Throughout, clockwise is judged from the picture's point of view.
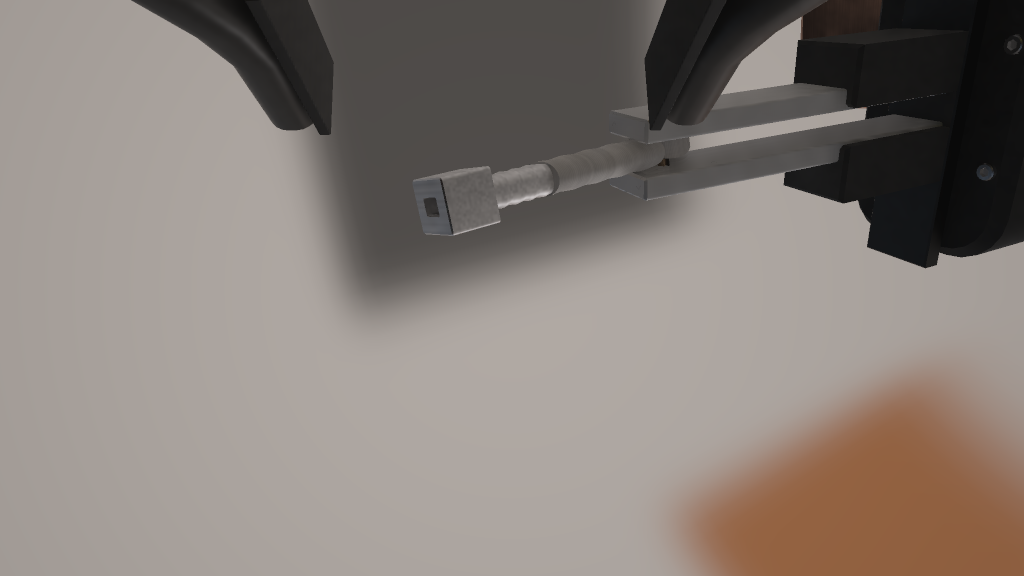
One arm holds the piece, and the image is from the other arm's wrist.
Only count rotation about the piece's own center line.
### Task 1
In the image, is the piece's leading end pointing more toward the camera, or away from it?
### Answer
toward
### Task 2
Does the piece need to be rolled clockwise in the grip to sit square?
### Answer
yes
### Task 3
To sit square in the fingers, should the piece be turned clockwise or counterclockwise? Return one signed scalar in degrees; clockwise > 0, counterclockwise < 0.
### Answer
13
